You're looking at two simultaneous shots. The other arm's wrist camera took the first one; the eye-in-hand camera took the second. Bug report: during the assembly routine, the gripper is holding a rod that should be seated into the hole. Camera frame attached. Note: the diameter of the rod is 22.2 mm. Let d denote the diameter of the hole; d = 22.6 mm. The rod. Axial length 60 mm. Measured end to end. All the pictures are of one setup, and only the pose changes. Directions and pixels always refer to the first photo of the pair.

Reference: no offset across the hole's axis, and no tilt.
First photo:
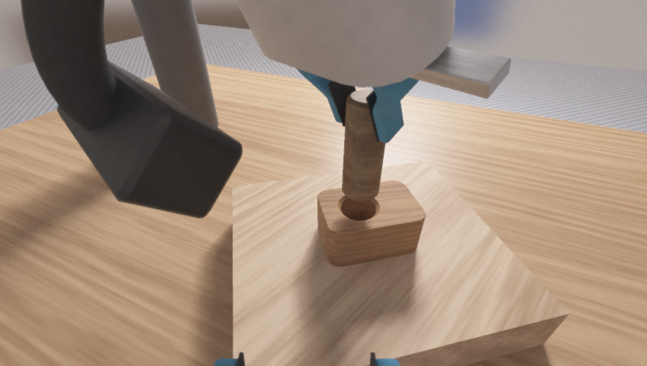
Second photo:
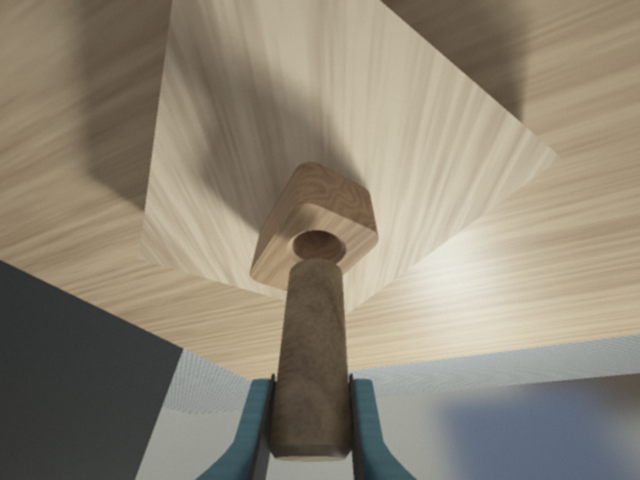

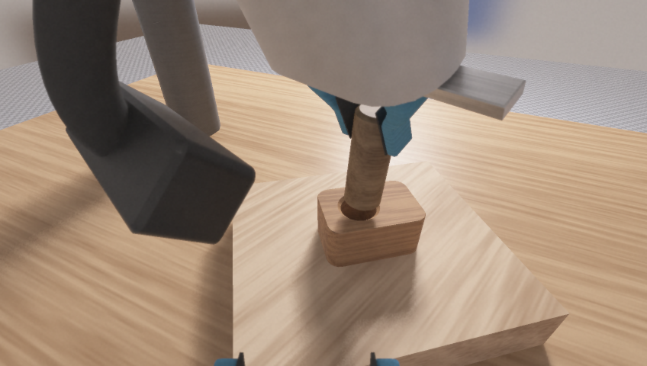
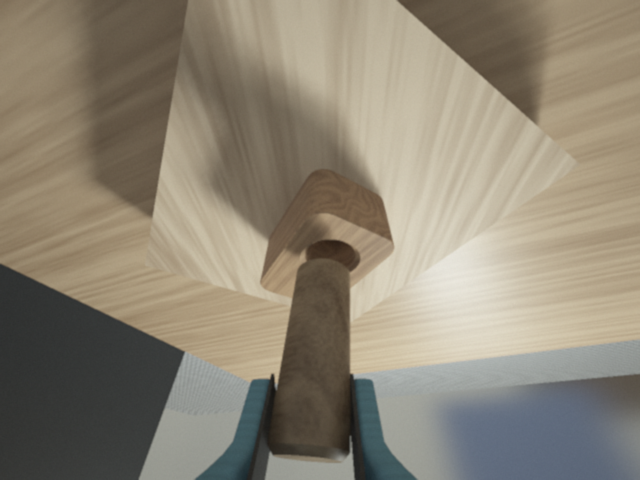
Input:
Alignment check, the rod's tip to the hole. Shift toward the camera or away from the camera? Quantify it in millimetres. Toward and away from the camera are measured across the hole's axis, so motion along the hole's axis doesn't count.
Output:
away, 2 mm
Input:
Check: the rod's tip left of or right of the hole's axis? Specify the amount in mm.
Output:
right, 2 mm
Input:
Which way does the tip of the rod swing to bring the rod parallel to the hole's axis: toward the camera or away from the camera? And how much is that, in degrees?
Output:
toward, 2 degrees
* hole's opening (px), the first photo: [358, 206]

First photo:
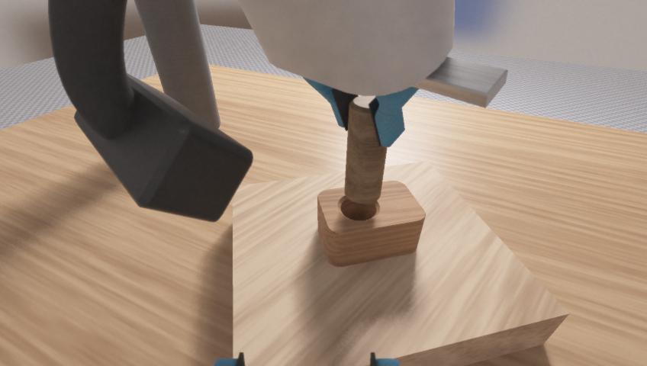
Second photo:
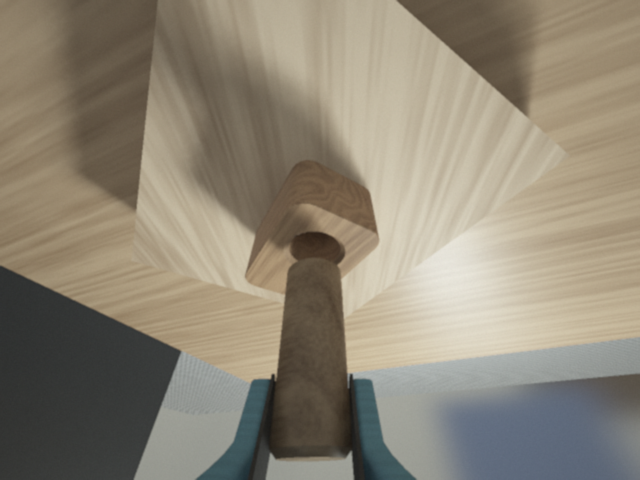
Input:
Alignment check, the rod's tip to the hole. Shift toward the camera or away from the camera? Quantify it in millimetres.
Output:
toward, 2 mm
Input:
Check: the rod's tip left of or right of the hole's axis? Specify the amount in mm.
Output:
right, 1 mm
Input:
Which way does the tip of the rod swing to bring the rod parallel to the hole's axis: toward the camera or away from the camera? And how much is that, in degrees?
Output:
away, 1 degree
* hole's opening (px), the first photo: [358, 206]
